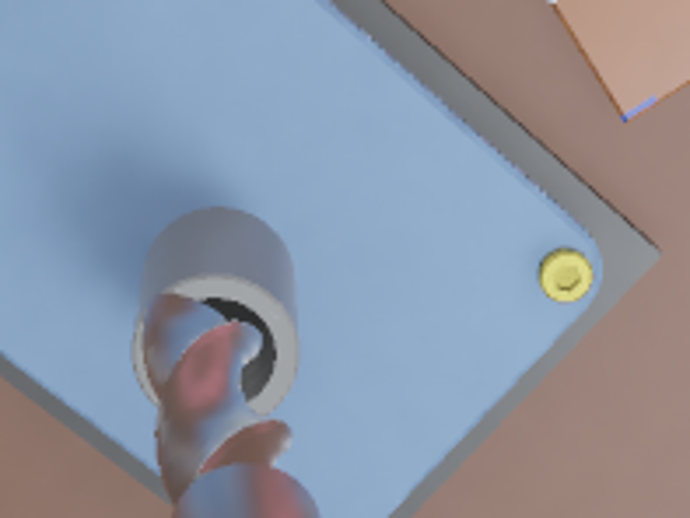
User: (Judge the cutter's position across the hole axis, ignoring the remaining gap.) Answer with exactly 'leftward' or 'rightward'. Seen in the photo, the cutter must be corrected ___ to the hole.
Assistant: rightward

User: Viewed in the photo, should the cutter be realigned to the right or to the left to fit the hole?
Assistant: Right

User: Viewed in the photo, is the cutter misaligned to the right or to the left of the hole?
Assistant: Left

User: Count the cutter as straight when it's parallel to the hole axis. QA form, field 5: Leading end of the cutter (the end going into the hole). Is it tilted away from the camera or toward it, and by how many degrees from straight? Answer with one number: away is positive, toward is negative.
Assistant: 3°

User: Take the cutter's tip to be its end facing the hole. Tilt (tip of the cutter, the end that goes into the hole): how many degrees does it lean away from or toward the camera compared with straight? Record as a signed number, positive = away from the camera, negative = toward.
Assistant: 3°

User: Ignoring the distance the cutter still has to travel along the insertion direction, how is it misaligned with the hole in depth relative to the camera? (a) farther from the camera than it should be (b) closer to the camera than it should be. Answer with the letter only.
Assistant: b

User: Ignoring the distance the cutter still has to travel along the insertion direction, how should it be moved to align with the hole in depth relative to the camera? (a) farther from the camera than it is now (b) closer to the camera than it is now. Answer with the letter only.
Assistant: a

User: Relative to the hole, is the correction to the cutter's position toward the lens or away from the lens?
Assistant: Away from the lens

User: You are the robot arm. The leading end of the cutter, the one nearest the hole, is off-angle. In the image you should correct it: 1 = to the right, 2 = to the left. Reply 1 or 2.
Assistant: 1

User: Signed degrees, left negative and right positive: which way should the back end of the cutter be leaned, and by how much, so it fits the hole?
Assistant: -5°
